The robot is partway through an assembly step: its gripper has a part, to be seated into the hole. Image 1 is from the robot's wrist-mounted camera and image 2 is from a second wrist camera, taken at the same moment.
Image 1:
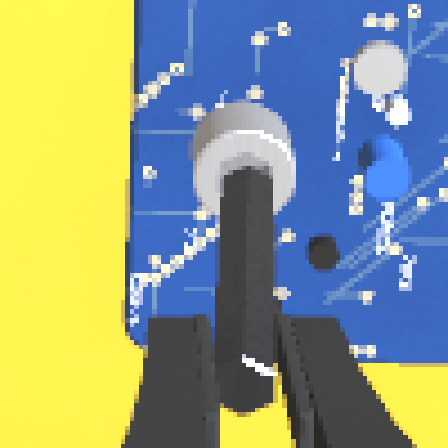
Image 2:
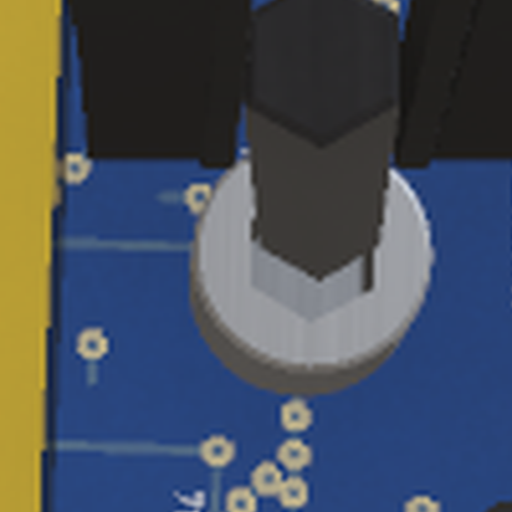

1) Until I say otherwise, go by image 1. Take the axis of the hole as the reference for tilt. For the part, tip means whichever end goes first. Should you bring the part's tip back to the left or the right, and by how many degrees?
The left, 4°
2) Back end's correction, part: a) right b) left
a
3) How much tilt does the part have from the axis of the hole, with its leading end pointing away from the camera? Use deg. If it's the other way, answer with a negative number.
-2
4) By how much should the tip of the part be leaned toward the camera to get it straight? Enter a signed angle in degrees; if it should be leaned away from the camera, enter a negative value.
-2°
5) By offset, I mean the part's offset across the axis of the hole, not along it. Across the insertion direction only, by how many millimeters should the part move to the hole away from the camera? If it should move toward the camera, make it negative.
+1.2 mm
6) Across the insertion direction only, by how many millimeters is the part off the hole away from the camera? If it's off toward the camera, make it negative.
-1.2 mm
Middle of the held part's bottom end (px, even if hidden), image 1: x=247, y=189
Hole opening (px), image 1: x=244, y=179
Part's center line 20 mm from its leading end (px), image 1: x=245, y=264
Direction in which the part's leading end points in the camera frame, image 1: [0.07, -0.51, 0.86]
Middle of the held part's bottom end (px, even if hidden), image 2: x=319, y=214
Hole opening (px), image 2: x=312, y=252
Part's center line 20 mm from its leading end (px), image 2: x=319, y=157
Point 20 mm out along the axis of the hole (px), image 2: x=334, y=186
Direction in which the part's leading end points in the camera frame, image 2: [0.07, 0.10, 0.99]
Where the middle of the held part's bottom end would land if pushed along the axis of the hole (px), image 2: x=312, y=233
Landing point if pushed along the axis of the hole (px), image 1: x=245, y=171
